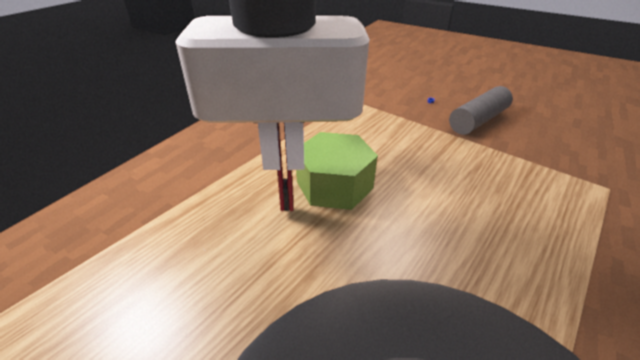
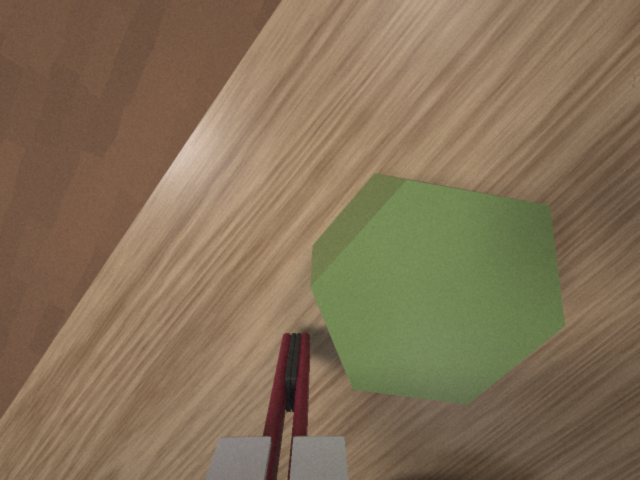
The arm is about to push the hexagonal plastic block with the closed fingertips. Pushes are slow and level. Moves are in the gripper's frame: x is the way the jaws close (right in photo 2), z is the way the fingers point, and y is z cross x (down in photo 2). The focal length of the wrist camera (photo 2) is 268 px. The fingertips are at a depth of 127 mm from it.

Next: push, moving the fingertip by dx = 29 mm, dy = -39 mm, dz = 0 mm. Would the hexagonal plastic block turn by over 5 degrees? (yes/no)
yes
